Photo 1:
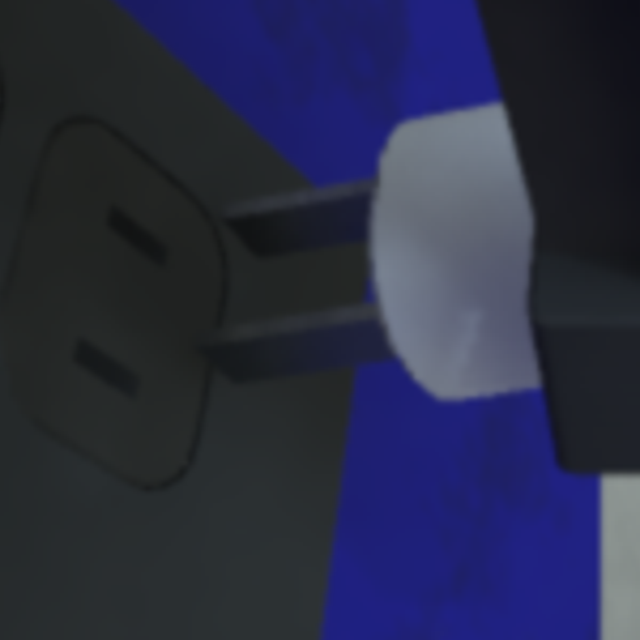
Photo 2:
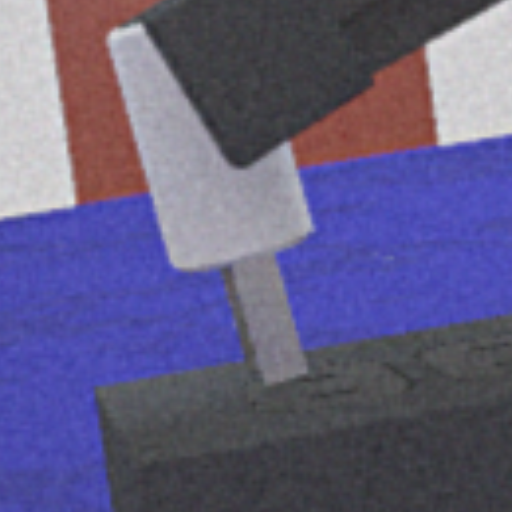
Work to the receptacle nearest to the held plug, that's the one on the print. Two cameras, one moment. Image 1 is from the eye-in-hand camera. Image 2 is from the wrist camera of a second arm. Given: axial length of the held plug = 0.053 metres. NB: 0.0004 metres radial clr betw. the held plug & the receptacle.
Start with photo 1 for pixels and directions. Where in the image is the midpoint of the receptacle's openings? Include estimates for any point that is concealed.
[123, 301]

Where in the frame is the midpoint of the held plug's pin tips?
[225, 294]

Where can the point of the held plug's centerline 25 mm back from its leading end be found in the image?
[498, 248]

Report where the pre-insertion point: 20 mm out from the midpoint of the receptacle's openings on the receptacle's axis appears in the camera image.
[330, 241]

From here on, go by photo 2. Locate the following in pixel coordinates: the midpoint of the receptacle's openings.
[325, 386]

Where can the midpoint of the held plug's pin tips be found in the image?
[278, 374]

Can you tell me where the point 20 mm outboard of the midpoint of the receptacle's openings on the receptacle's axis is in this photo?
[305, 250]

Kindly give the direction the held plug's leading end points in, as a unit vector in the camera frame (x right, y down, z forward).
[0.27, 0.96, 0.05]

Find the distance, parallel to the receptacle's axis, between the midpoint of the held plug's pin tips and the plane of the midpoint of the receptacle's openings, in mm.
3.7 mm

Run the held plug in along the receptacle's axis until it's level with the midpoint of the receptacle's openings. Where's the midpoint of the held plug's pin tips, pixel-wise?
[281, 399]

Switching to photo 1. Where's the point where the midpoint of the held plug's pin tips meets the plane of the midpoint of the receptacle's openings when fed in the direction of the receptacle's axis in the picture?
[190, 304]

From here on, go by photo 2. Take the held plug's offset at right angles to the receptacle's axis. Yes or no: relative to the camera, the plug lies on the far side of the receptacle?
No

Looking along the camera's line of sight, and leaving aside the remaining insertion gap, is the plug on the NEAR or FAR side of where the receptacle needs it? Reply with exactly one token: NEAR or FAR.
NEAR

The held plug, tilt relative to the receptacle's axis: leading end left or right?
right

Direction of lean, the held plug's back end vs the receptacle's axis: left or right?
left
